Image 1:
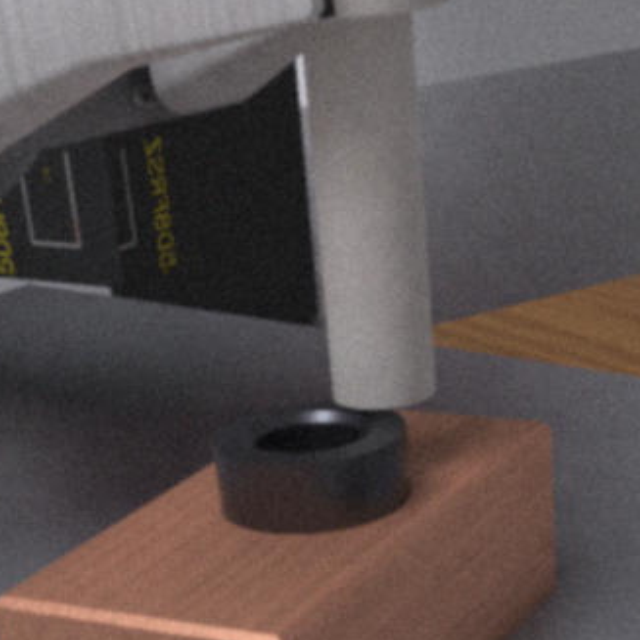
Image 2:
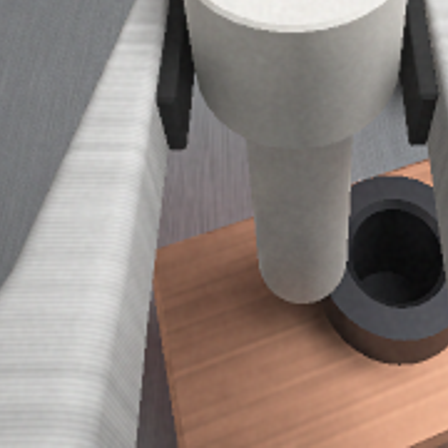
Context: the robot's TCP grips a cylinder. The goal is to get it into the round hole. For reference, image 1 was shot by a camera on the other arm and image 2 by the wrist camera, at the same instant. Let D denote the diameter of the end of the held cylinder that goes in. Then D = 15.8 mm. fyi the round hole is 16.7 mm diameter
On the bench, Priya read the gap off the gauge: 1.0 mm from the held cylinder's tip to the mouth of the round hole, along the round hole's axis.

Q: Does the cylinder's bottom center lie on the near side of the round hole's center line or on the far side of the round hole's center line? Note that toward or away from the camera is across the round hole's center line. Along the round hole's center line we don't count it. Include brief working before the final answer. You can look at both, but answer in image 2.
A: Image 2: bottom at [302, 255], round hole at [397, 250]
Image 1: bottom at [384, 393], round hole at [309, 431]
Let g be the gap along the axis, d the offset away from image 2's camera, and s the offset to the right in image 2
s ≈ -16.9 mm
In image 2 it looks -4.3 mm out along the axis: 0.43 g + 0.89 d + 0.12 s = -4.3
In image 1 it looks 4.7 mm out along the axis: 0.95 g - 0.25 d - 0.17 s = 4.7
Solving: g = 1.1 mm, d = -3.1 mm
Answer: near side
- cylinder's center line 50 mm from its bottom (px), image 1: [358, 48]
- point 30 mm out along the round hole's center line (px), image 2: [409, 158]
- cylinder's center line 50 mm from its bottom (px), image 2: [298, 83]
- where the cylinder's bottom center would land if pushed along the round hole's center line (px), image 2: [302, 258]
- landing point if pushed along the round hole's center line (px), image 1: [384, 399]
